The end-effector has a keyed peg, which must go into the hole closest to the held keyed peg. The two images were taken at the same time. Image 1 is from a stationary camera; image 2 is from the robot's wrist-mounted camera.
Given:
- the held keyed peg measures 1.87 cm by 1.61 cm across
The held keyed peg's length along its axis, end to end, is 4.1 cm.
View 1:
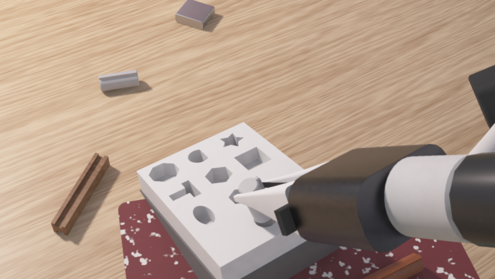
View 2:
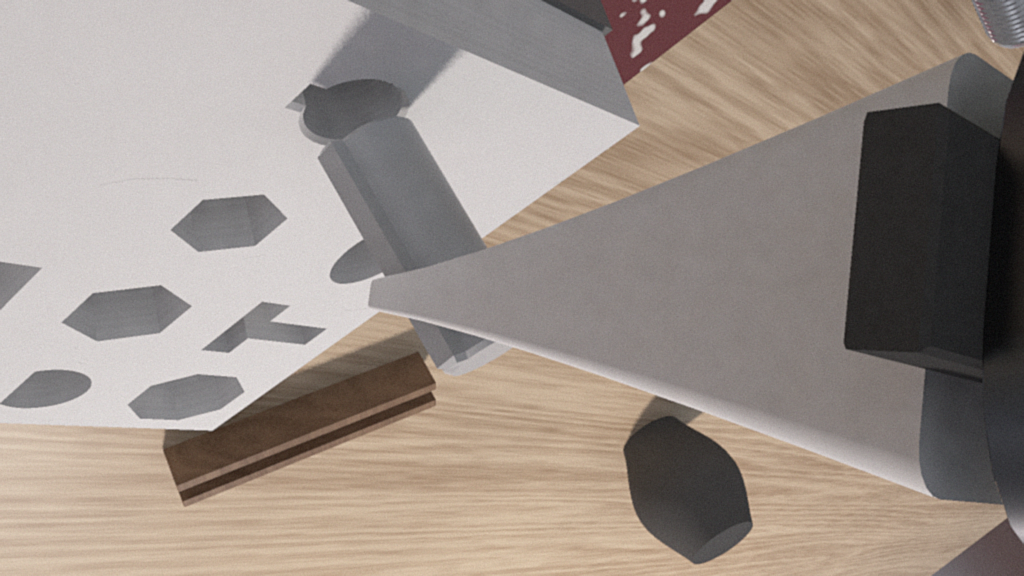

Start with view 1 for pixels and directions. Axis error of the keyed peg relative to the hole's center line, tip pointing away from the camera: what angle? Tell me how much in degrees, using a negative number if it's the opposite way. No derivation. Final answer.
+12
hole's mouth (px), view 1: (265, 219)
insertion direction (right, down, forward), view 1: [0.10, 0.81, 0.58]
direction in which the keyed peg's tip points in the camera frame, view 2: [-0.50, -0.84, 0.20]
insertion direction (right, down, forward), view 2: [-0.28, -0.87, 0.40]
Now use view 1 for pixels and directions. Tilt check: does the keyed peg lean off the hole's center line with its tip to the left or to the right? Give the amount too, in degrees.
right, 12 degrees
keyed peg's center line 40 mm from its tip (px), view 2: (487, 345)
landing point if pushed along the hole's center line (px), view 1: (263, 219)
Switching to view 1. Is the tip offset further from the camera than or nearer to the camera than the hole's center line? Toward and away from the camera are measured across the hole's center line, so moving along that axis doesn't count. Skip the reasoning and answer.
nearer
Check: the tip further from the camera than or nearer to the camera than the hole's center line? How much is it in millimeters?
nearer, 1 mm
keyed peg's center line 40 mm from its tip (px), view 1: (248, 186)
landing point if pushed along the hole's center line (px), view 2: (361, 116)
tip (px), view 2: (368, 141)
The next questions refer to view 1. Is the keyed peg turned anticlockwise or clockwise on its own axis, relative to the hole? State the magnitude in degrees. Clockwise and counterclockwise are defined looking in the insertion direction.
anticlockwise, 5 degrees
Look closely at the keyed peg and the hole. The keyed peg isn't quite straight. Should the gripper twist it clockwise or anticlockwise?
clockwise
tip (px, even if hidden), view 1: (263, 215)
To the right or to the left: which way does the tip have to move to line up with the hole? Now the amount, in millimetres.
right, 1 mm
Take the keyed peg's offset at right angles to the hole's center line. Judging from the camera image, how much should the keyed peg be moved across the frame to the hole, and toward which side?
1 mm toward the right
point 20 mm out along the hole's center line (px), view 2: (382, 215)
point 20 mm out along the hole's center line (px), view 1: (263, 200)
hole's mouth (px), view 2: (354, 114)
